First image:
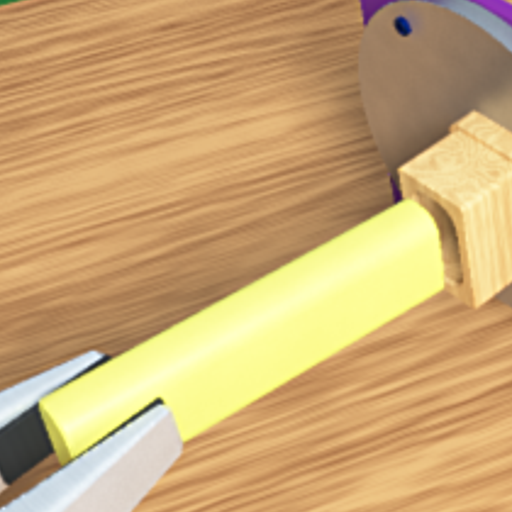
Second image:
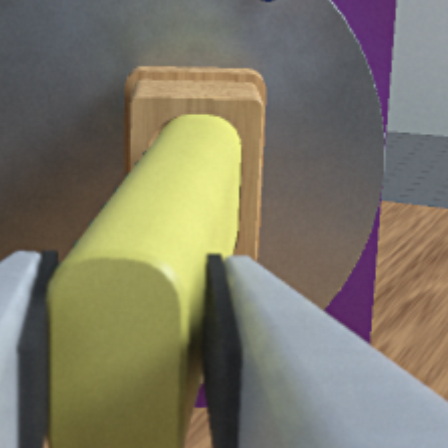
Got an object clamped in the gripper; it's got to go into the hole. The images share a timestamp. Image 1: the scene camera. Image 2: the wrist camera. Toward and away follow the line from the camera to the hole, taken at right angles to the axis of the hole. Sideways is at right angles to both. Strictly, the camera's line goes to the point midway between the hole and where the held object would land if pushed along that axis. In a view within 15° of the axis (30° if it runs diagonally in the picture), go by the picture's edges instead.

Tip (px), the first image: (425, 244)
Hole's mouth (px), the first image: (437, 240)
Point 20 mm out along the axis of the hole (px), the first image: (385, 277)
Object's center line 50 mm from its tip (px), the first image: (276, 329)
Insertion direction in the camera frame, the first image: [0.67, -0.49, 0.56]
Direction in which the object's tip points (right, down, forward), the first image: [0.74, -0.42, 0.52]
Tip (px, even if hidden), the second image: (198, 188)
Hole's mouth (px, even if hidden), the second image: (193, 194)
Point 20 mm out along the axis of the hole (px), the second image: (194, 218)
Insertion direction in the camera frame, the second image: [0.04, -0.28, 0.96]
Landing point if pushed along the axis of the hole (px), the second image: (197, 183)
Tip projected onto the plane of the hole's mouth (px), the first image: (438, 235)
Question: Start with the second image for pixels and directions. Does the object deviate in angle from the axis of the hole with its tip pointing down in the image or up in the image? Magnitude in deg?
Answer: Down, 2 deg
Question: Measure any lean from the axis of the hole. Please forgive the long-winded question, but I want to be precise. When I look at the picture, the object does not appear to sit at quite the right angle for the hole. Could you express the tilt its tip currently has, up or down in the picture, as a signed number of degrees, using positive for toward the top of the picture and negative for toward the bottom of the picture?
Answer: -2°
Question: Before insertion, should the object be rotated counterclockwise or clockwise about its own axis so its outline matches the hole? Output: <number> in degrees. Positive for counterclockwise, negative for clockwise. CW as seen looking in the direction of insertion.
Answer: 0
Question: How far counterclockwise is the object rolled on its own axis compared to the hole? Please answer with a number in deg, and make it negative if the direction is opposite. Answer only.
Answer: 0
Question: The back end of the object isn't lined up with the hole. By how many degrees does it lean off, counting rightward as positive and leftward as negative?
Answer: -6°
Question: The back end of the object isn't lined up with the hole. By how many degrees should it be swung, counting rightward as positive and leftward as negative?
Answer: +6°
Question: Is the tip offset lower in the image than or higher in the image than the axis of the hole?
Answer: Higher
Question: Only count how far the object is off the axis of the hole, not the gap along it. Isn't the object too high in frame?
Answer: Yes
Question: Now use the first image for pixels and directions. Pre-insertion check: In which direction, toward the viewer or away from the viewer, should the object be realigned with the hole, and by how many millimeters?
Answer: Away from the viewer, 2 mm
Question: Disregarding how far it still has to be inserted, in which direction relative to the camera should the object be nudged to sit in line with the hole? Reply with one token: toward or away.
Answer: away
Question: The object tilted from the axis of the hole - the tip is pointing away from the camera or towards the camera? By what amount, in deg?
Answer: Towards, 3 deg
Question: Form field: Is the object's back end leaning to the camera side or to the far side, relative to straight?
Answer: The back end leans 3° to the far side.
